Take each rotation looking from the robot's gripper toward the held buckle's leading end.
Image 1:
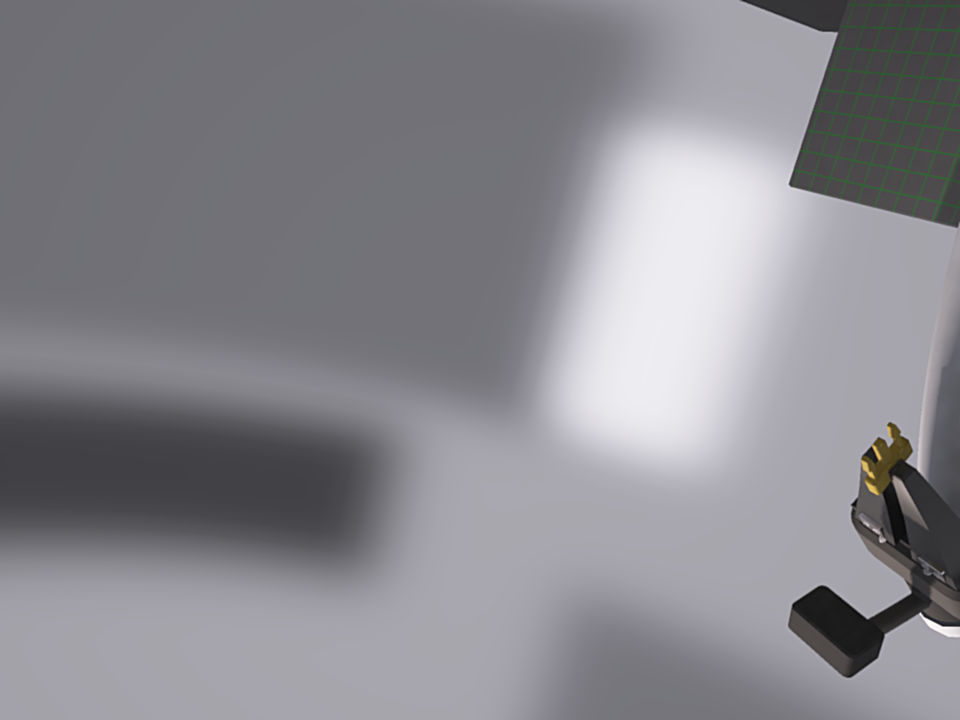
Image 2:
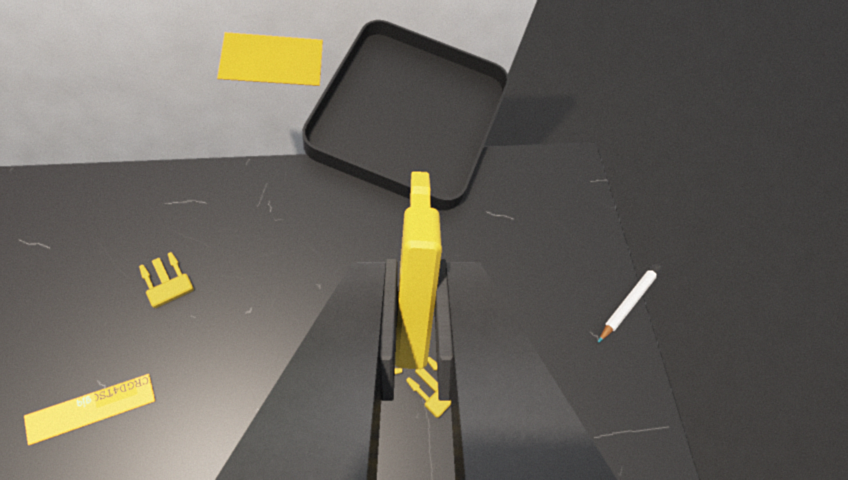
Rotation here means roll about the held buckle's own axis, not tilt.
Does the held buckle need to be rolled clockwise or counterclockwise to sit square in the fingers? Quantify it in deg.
Counterclockwise, 4.7°
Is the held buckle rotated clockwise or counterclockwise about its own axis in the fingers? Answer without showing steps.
Clockwise
